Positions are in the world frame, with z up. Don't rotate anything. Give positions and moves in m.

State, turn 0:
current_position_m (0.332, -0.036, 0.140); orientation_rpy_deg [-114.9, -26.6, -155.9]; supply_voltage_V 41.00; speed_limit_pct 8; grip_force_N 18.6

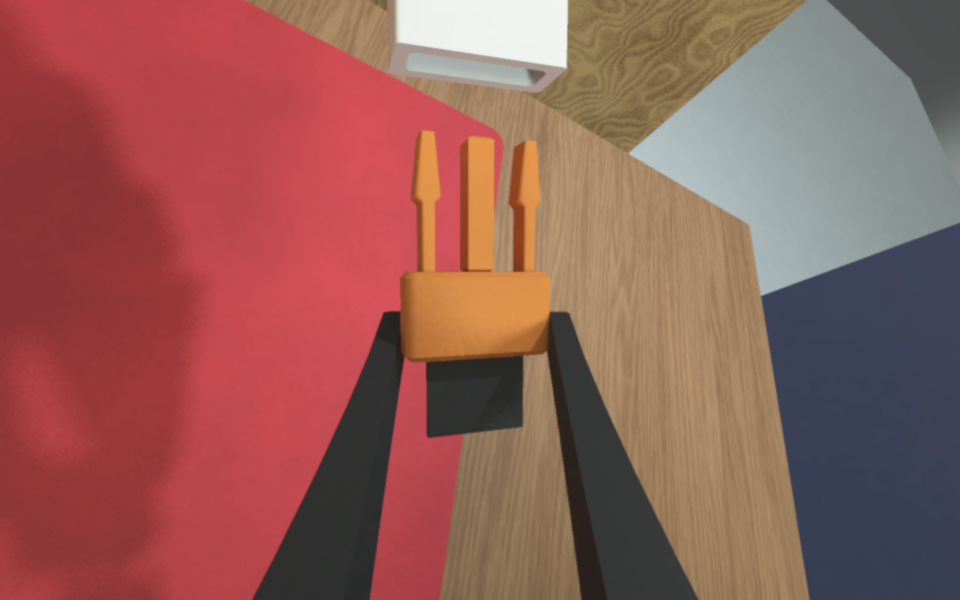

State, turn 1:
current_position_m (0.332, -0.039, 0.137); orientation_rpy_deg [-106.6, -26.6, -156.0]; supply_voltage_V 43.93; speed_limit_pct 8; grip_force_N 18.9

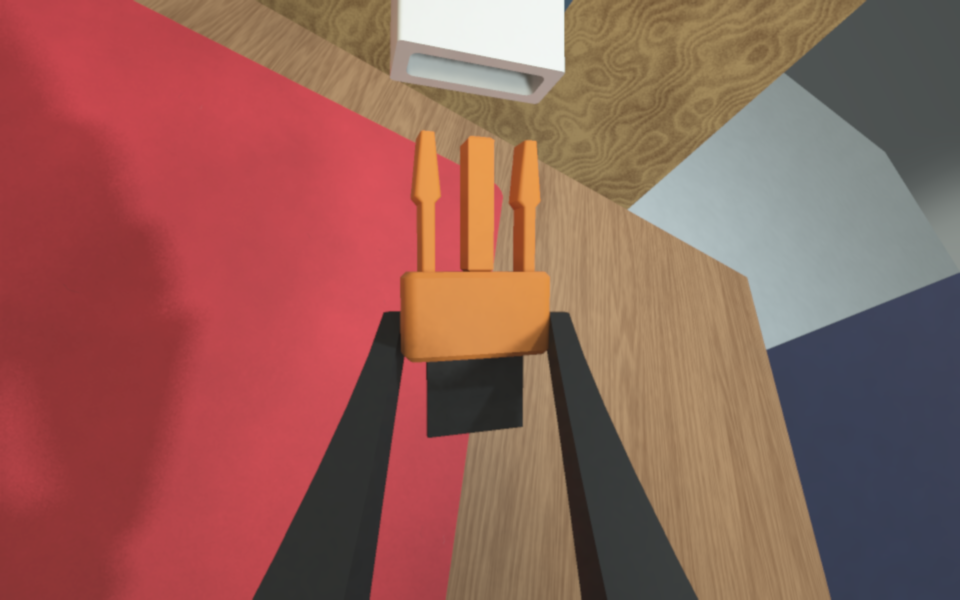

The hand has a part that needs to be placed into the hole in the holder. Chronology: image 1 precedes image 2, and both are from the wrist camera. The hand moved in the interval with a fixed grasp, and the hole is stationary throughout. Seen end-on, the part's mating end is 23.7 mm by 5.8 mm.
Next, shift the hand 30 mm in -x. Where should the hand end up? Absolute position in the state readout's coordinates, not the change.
(0.302, -0.039, 0.137)
